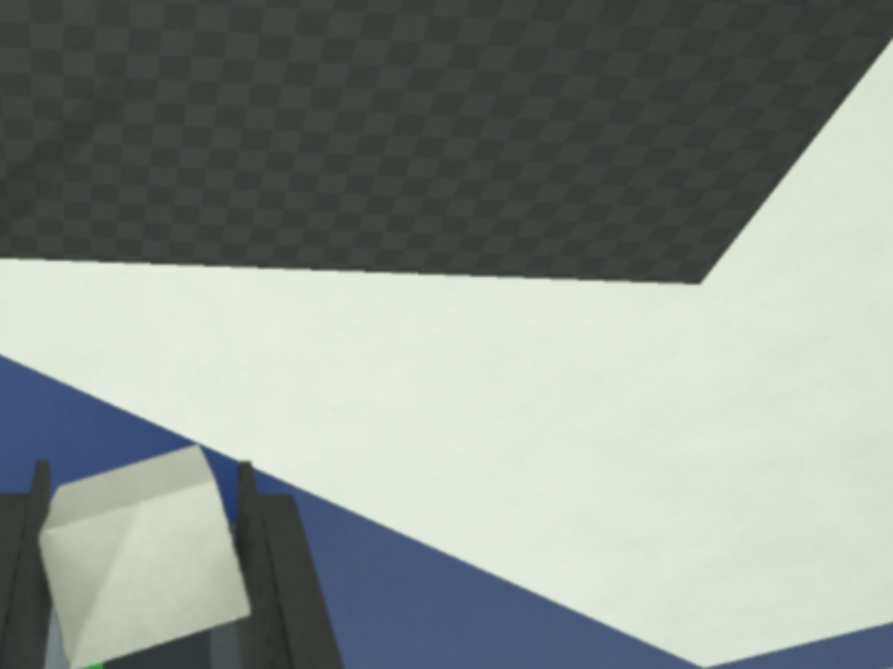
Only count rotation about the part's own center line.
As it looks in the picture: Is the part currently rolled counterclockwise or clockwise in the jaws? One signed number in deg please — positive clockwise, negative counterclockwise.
-16
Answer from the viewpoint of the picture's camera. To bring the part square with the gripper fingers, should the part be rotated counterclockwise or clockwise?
Clockwise
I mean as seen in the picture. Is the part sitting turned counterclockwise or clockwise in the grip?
Counterclockwise
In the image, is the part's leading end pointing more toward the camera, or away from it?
Away
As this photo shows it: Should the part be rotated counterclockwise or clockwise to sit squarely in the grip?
Clockwise
